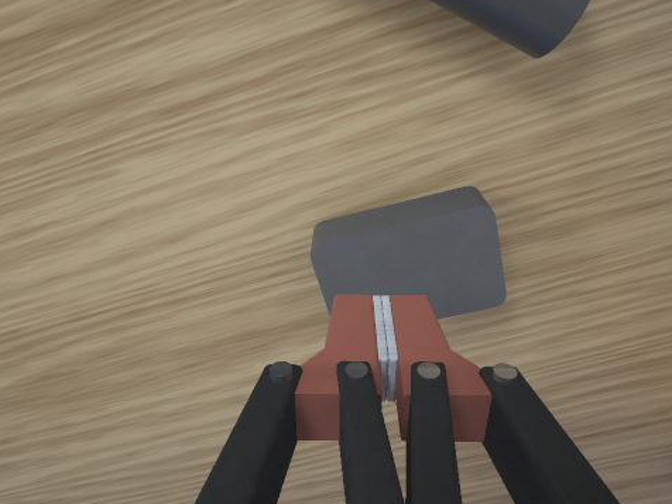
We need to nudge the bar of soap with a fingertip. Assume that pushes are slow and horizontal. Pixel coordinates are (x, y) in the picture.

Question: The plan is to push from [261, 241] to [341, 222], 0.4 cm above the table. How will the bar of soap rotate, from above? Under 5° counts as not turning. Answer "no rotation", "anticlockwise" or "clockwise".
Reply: clockwise
